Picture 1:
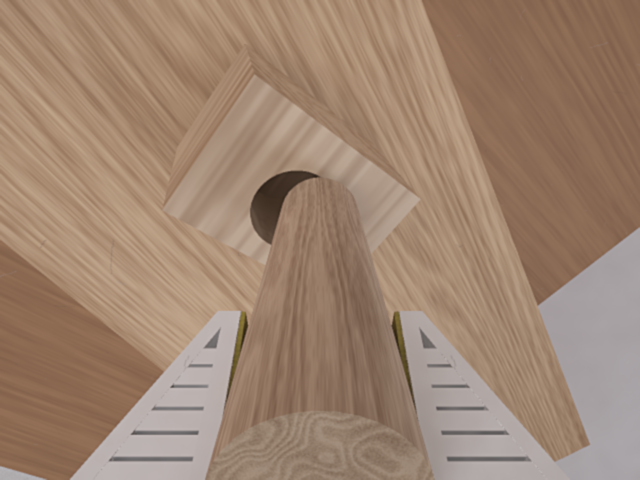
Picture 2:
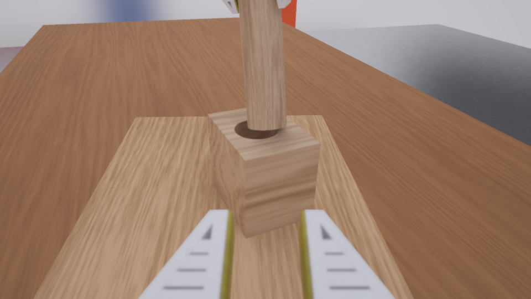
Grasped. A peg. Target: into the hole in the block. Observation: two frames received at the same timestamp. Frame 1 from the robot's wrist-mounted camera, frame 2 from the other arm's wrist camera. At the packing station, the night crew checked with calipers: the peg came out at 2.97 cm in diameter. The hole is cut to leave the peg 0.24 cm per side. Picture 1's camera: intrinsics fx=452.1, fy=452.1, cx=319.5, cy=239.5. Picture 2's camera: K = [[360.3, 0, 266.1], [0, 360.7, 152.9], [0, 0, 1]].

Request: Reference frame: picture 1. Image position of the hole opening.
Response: (294, 211)
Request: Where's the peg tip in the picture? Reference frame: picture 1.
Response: (320, 215)
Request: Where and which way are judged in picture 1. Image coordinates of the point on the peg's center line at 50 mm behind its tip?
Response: (320, 268)
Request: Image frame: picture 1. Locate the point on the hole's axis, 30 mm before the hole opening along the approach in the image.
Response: (307, 253)
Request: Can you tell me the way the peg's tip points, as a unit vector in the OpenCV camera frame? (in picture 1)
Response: [0.00, -0.35, 0.94]
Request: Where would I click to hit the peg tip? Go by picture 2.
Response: (267, 126)
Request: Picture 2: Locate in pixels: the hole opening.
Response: (256, 128)
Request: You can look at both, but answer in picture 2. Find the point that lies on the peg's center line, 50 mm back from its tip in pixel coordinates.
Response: (263, 57)
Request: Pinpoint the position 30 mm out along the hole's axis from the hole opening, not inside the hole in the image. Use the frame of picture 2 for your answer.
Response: (256, 92)
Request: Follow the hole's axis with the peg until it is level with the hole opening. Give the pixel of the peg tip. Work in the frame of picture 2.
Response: (267, 131)
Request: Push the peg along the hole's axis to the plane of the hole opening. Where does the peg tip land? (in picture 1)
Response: (317, 210)
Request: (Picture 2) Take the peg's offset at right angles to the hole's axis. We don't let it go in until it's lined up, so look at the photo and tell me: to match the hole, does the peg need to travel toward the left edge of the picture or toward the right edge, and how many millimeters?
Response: Toward the left edge, 8.1 mm
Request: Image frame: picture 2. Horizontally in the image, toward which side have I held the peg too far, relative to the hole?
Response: The right.
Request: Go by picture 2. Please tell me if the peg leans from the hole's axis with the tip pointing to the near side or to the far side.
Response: near side
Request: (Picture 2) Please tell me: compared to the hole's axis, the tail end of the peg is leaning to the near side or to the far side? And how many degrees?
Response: far side, 15°
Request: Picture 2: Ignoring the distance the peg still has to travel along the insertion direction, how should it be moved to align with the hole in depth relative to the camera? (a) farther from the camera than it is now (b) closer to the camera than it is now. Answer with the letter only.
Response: a
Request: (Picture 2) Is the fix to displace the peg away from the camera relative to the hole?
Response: Yes
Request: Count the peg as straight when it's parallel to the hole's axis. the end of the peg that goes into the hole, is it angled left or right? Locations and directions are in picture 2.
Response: right
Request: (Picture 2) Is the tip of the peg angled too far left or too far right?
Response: Too far right
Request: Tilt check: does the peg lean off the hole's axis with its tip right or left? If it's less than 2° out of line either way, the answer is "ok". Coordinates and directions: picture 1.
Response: right
